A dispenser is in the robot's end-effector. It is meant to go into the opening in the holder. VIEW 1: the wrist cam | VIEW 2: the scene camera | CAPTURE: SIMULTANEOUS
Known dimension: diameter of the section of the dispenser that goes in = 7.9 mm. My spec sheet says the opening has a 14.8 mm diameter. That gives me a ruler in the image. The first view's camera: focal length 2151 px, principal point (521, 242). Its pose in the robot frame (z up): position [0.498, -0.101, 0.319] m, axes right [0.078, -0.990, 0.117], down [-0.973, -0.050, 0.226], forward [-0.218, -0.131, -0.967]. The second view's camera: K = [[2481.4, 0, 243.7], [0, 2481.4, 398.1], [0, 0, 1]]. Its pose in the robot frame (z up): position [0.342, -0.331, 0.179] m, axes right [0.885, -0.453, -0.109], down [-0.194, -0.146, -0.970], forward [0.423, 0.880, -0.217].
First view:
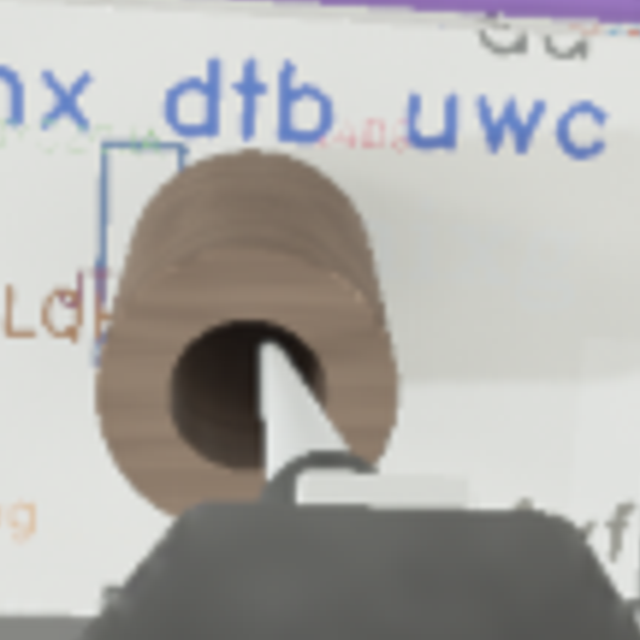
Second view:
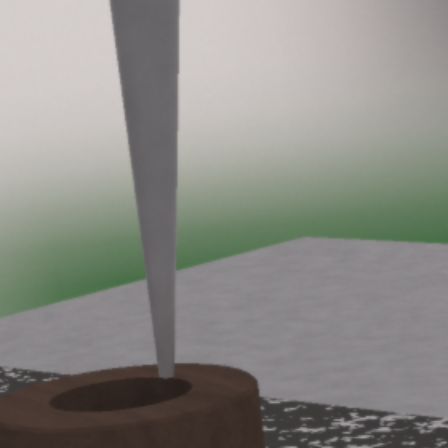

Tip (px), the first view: (271, 353)
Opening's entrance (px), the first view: (248, 395)
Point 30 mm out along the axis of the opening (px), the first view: (246, 507)
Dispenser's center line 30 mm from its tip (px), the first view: (303, 449)
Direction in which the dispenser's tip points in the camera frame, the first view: [-0.20, -0.20, 0.96]
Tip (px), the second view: (166, 376)
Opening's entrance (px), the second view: (120, 394)
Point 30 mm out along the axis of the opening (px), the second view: (84, 101)
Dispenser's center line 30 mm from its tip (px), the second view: (149, 83)
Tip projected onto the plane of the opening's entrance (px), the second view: (168, 388)
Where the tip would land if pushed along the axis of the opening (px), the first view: (271, 349)
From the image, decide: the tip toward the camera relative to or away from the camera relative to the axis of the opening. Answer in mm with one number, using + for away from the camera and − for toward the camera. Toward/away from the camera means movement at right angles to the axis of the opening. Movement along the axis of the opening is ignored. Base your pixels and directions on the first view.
-4.4
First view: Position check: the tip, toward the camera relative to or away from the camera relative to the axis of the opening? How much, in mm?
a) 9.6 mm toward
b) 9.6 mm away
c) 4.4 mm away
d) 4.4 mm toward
d
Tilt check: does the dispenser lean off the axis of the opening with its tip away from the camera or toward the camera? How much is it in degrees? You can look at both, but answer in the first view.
Away, 1°
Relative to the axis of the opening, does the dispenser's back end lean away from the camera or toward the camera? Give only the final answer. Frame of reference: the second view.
Toward
